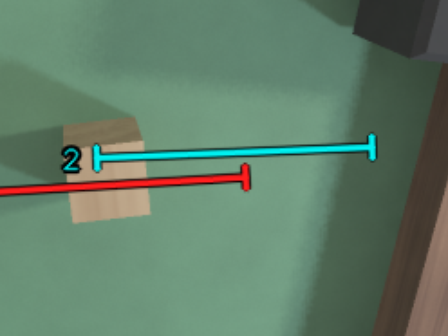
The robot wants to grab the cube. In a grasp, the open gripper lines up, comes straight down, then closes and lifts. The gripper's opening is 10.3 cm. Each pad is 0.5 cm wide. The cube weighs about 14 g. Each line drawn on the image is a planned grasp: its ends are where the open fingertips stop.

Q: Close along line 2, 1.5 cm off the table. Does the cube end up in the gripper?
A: No
